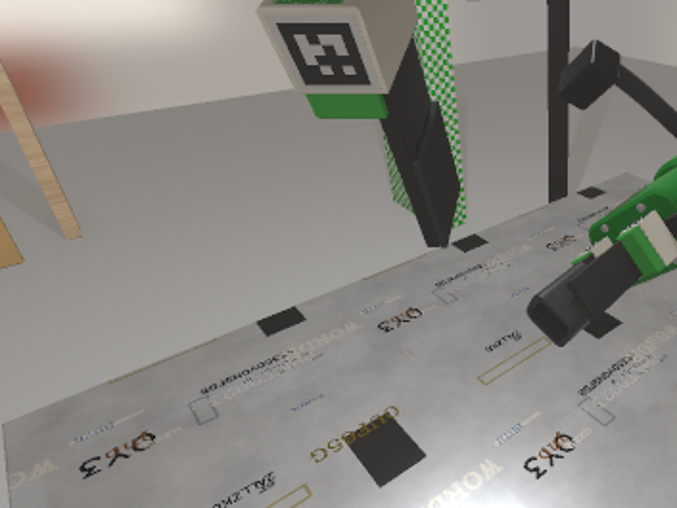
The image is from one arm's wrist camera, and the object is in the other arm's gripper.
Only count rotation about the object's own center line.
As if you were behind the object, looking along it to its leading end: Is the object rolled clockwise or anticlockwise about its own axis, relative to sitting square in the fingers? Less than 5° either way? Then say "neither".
clockwise
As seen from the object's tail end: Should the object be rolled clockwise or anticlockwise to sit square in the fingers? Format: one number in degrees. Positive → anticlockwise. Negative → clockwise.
19
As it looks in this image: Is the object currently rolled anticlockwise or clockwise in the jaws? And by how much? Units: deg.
19° anticlockwise
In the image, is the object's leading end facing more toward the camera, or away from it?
toward
